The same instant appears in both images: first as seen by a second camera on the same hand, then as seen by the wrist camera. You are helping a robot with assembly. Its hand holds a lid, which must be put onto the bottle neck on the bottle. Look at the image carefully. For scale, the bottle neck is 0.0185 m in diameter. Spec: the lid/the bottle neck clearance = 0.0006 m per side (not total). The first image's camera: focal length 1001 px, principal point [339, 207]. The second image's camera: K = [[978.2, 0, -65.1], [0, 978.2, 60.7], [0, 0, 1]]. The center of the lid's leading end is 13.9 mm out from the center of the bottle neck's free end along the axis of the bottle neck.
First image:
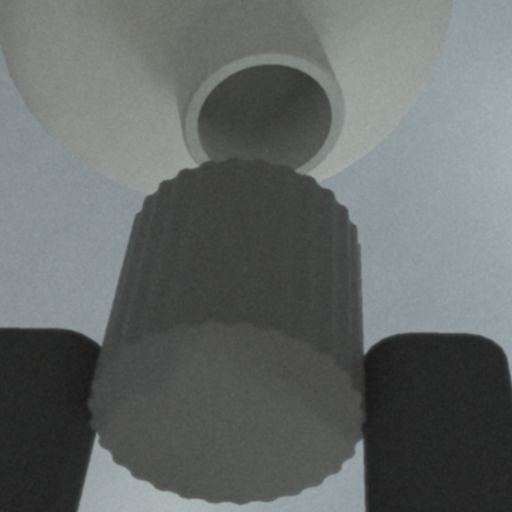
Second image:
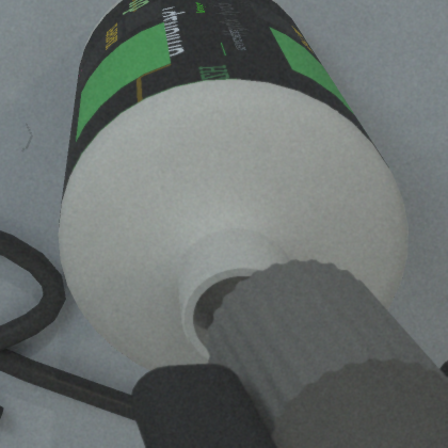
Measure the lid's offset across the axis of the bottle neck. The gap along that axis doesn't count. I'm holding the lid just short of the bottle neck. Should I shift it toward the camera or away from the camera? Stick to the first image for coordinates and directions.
I should shift it toward the camera.
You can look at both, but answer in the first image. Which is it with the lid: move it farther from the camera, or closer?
Move it closer to the camera, 5.4 mm.
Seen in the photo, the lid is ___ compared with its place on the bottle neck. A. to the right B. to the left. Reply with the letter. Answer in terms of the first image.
B
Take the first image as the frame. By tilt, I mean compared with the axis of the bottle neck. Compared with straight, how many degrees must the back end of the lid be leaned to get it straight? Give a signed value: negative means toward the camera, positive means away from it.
+2°
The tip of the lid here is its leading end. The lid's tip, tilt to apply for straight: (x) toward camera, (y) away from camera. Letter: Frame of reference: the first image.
x
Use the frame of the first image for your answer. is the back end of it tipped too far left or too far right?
left
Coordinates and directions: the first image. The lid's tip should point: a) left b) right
a
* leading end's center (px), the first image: [246, 251]
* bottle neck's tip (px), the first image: [265, 123]
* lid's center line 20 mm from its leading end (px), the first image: [229, 399]
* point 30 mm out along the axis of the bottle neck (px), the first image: [319, 308]
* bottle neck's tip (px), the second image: [244, 320]
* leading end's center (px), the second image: [292, 337]
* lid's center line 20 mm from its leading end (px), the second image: [358, 434]
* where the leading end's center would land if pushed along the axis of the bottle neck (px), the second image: [277, 285]
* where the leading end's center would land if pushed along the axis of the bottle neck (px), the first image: [228, 173]
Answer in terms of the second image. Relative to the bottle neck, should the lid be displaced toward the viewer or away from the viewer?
Away from the viewer
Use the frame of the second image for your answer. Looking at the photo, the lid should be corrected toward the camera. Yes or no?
No
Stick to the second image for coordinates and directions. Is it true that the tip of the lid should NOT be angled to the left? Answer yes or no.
yes
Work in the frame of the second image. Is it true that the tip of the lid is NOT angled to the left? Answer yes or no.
no
